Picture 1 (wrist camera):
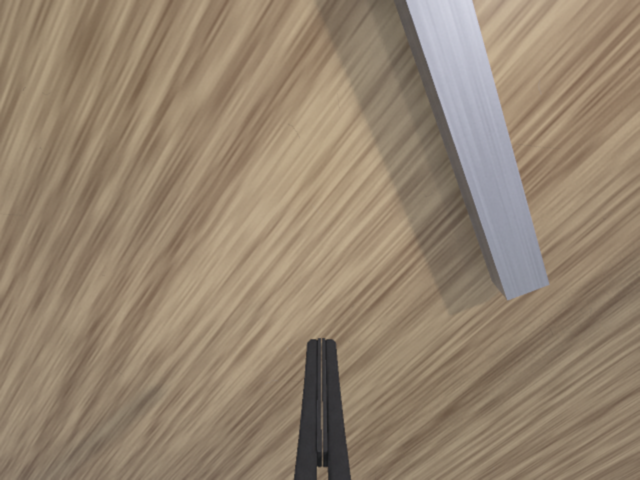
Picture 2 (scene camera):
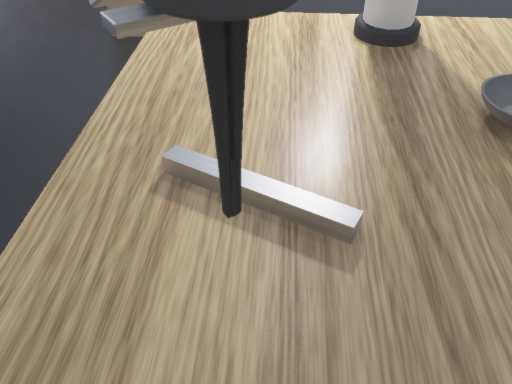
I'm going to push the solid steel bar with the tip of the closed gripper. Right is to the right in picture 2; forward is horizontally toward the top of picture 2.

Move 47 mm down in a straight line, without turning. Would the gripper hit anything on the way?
No
